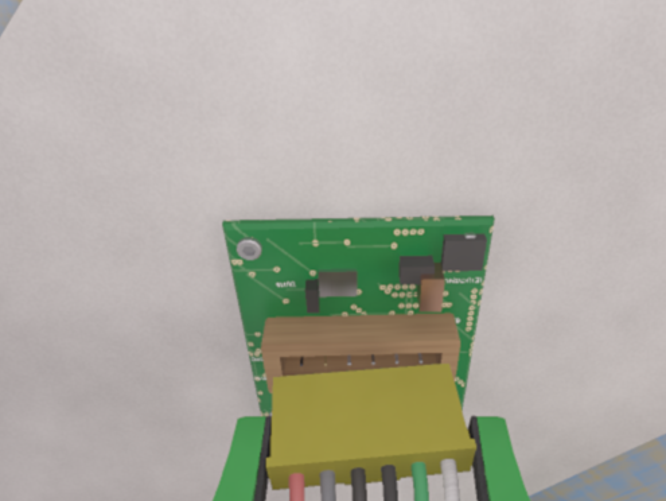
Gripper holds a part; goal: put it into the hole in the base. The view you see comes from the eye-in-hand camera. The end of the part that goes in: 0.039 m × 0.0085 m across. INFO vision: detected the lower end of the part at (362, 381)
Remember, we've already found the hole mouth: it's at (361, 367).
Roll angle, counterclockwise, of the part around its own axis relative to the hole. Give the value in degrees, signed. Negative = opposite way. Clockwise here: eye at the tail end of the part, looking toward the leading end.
0

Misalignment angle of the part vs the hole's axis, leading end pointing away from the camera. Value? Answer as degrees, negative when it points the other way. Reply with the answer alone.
-4

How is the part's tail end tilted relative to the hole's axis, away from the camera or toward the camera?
Away

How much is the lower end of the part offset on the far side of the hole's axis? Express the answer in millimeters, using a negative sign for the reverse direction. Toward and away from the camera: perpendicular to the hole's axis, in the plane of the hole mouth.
-6.6

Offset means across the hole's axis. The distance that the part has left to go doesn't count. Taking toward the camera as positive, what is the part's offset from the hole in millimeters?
6.6 mm

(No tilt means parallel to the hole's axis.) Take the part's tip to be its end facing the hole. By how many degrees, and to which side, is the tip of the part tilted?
4° to the left

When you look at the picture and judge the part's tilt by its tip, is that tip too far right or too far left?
The tip is too far left.

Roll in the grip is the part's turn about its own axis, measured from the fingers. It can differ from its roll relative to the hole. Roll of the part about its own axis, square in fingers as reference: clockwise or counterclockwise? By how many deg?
0 degrees

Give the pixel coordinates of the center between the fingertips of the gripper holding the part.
(371, 421)

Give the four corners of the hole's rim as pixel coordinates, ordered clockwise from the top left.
(279, 356), (442, 352), (439, 378), (283, 382)

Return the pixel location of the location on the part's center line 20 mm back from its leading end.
(371, 459)

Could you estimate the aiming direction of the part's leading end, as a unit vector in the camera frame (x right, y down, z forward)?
[-0.11, -0.70, 0.71]

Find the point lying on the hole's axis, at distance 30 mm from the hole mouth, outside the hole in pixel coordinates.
(365, 472)

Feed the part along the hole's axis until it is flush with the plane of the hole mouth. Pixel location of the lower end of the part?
(361, 348)
